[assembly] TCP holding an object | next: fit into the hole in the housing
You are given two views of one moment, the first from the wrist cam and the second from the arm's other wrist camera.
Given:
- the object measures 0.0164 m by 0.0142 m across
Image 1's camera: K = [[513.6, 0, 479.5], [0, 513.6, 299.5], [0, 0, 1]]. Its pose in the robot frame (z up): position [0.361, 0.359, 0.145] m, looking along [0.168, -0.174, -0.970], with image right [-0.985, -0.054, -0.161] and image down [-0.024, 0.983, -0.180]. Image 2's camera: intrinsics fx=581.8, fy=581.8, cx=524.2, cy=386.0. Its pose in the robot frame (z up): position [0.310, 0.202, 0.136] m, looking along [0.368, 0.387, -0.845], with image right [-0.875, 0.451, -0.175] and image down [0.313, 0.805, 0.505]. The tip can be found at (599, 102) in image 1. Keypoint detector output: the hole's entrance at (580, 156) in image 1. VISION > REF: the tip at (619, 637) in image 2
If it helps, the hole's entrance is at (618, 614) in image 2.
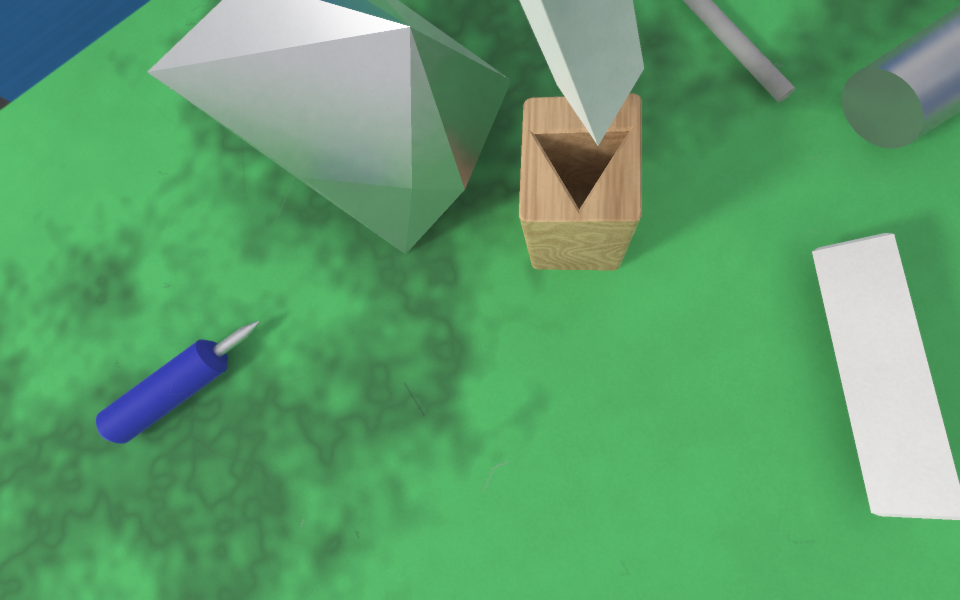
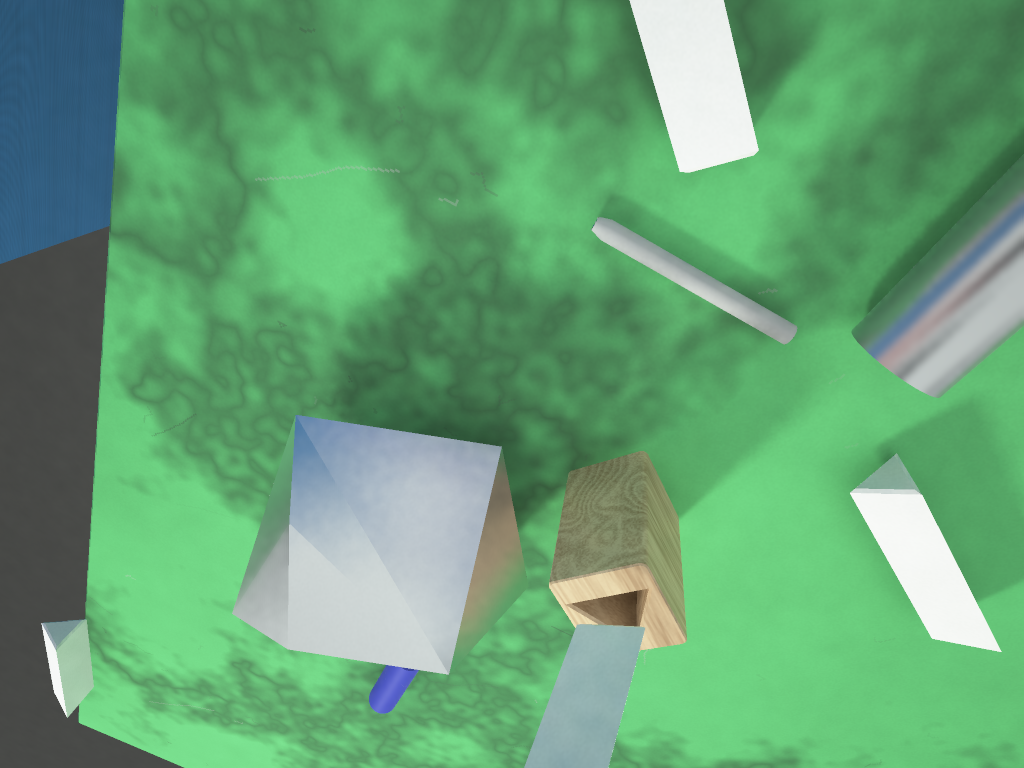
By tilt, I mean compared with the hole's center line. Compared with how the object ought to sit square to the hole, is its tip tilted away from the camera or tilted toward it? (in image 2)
Toward it

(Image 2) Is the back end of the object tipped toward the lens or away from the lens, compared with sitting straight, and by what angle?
Away from the lens, 5°

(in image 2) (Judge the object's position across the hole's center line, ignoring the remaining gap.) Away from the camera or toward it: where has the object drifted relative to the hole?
Toward it

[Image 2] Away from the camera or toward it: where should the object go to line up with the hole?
Away from it

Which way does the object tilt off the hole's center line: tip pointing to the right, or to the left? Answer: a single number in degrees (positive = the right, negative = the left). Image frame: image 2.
13

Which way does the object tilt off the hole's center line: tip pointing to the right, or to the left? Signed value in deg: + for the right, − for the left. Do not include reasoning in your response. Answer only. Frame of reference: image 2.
13

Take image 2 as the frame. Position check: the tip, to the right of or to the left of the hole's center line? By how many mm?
Right, 0.6 mm

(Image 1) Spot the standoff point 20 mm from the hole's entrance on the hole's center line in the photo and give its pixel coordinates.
(583, 103)

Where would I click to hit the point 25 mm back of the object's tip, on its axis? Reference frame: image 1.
(569, 9)

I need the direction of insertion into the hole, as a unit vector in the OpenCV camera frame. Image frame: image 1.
[0.16, 0.18, 0.97]

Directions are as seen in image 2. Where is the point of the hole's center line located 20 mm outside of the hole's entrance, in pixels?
(614, 693)

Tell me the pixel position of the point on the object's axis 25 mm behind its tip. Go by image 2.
(584, 754)

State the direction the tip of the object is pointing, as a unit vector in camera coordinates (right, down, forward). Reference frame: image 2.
[0.38, -0.55, 0.74]

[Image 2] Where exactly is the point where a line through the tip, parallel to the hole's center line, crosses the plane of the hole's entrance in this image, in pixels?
(621, 596)

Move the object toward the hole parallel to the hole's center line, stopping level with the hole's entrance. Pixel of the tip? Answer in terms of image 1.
(596, 130)
